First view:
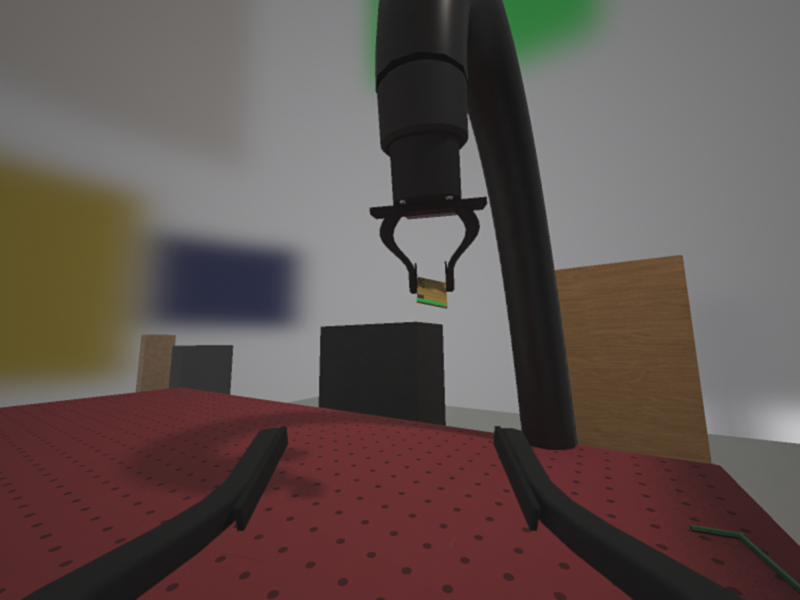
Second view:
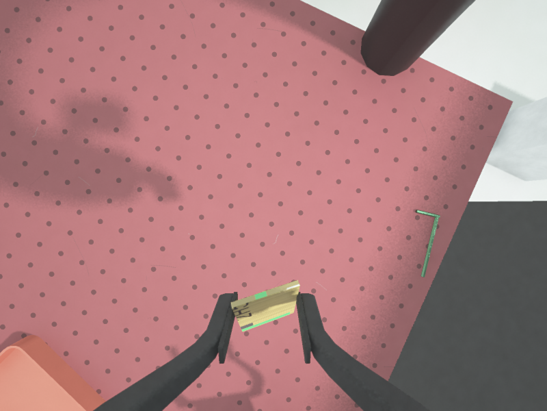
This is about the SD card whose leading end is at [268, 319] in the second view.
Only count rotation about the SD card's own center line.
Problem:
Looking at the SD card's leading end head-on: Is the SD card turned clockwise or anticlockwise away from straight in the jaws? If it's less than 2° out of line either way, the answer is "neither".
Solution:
Clockwise
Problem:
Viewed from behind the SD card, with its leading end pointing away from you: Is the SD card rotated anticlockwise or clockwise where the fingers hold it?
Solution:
Anticlockwise
